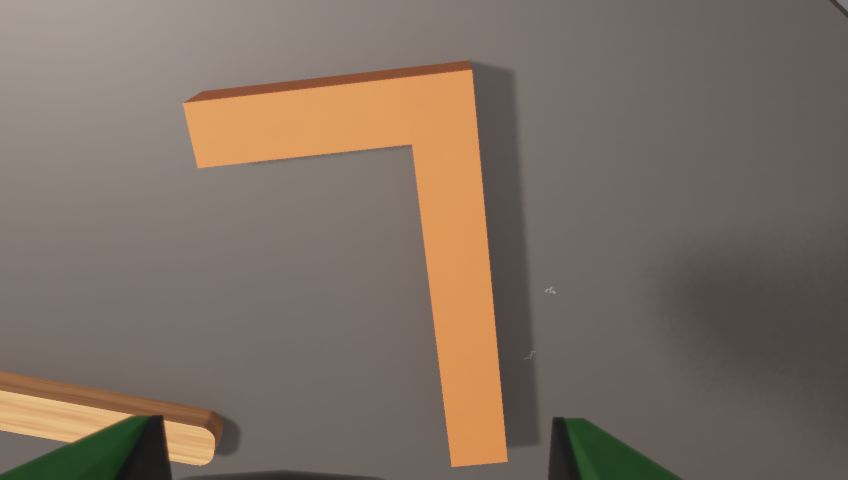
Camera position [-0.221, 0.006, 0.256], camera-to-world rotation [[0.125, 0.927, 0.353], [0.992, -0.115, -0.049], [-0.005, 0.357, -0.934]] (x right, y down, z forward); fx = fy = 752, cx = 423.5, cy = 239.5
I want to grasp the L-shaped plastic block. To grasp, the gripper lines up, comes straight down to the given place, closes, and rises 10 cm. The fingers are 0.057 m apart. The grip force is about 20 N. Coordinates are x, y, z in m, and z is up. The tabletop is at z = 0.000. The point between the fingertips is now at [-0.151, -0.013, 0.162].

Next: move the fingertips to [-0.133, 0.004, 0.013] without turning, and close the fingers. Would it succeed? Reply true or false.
true
